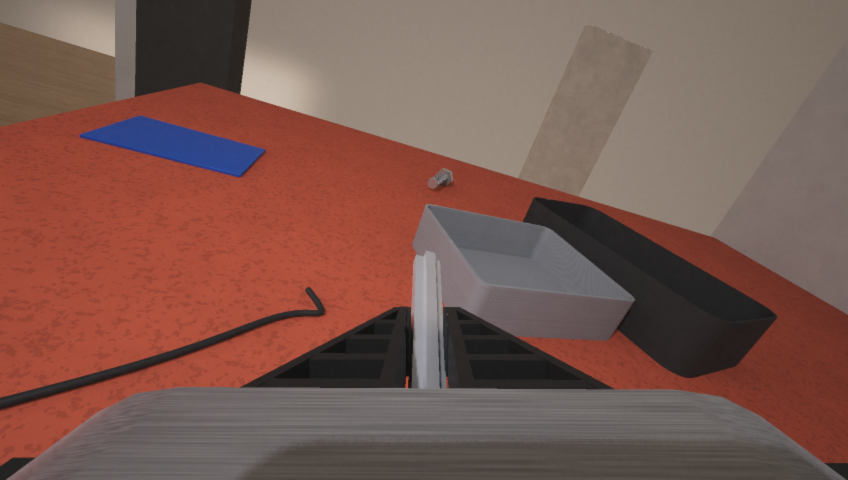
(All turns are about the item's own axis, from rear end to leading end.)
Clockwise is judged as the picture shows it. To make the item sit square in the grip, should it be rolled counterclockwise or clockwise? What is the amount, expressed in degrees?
Counterclockwise, 18 deg
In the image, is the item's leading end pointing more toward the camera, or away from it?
Away
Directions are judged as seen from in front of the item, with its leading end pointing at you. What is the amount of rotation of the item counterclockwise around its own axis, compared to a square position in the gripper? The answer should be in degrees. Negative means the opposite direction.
18
